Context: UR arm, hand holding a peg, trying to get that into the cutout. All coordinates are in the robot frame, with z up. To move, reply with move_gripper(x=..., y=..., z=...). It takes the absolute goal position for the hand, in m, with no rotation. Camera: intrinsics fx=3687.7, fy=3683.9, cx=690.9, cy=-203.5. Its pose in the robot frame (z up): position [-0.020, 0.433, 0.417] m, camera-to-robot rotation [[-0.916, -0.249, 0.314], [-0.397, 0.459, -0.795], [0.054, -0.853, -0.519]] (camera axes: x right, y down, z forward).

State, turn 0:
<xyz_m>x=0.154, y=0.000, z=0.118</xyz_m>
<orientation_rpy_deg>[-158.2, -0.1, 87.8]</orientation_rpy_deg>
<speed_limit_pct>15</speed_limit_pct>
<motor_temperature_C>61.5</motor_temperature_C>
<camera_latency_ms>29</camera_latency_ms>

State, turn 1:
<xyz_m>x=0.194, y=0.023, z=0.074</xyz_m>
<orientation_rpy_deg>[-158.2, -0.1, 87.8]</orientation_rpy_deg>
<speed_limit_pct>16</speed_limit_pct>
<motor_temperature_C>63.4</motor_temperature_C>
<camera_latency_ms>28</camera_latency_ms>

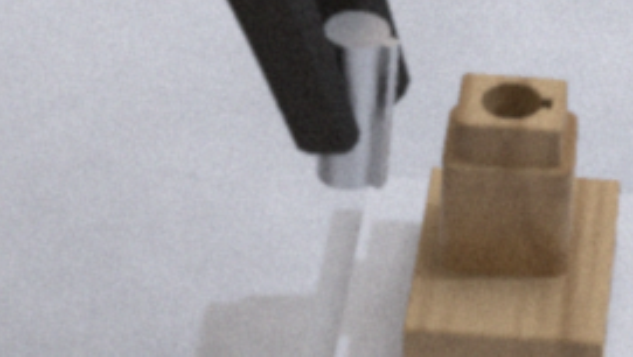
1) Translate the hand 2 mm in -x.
move_gripper(x=0.192, y=0.023, z=0.074)

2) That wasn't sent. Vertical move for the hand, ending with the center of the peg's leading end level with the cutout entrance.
move_gripper(x=0.194, y=0.023, z=0.062)

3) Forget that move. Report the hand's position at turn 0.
x=0.154, y=0.000, z=0.118
